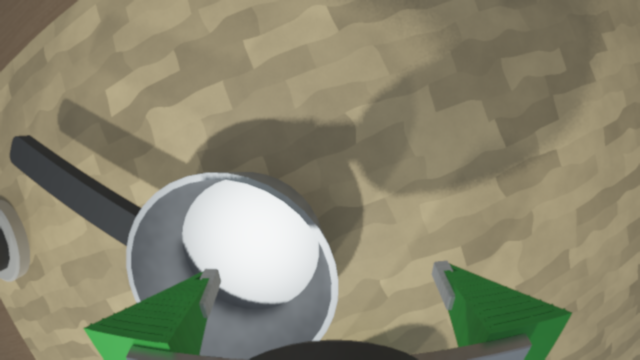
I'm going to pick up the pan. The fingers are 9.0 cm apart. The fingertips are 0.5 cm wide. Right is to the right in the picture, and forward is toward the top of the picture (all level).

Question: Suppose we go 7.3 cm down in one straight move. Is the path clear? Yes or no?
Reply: Yes
